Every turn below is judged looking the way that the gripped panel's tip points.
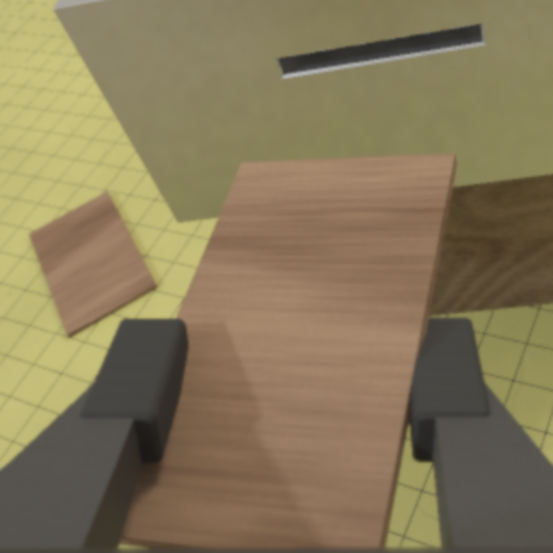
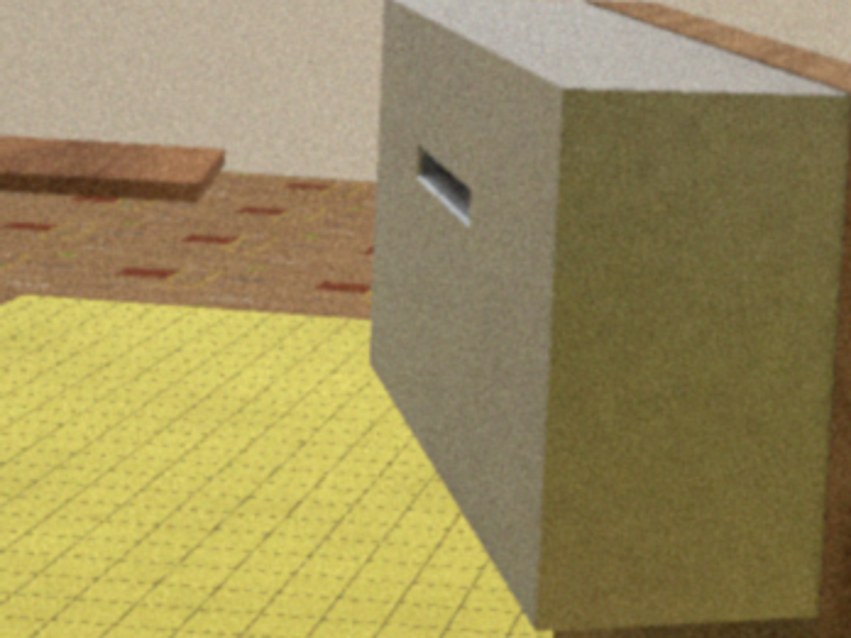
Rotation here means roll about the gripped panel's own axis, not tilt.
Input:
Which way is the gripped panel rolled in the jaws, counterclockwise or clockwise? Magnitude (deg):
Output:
14° counterclockwise
